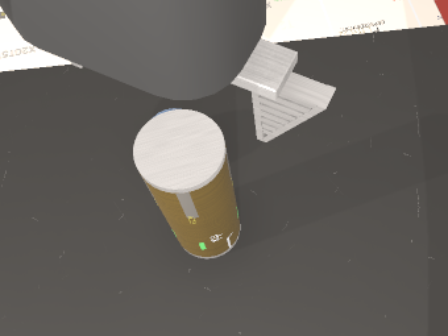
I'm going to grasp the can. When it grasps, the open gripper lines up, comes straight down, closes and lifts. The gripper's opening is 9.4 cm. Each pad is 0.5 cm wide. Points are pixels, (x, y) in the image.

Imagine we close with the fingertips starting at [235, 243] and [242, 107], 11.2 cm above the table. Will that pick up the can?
No
